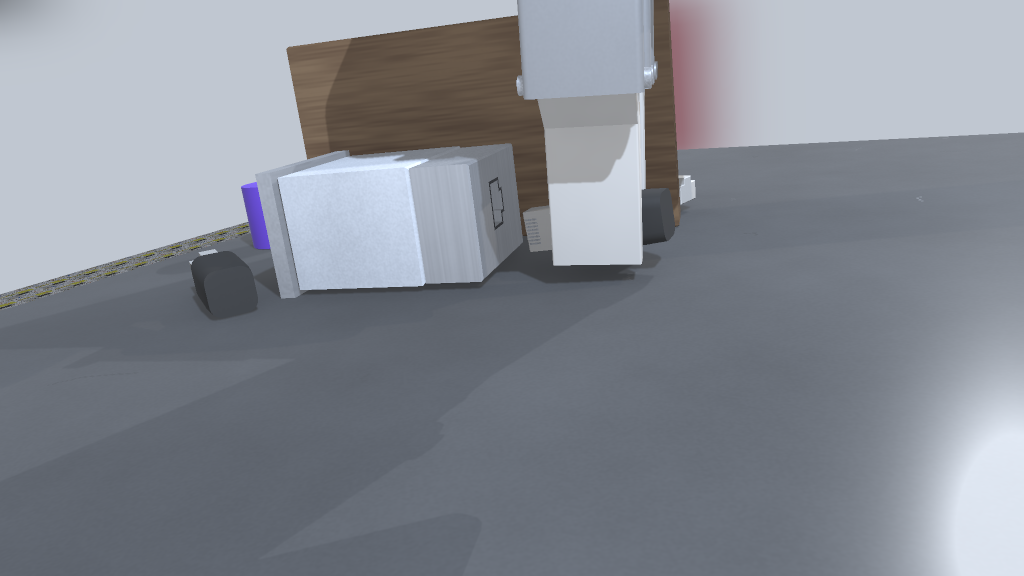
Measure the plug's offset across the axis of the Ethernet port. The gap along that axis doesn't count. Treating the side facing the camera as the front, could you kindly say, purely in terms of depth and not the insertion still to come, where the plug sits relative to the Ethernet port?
Behind it
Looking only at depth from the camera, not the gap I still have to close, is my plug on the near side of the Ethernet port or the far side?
It's on the far side.
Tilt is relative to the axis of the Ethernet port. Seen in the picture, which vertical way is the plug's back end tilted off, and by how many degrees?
Up, 3°
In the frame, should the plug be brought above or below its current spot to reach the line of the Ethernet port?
Above
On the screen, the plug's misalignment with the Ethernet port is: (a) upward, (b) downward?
(b) downward
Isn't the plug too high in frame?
No
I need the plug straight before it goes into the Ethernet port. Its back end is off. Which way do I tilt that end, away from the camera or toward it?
Away from the camera.
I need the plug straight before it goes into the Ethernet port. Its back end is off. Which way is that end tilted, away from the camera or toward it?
Toward the camera.
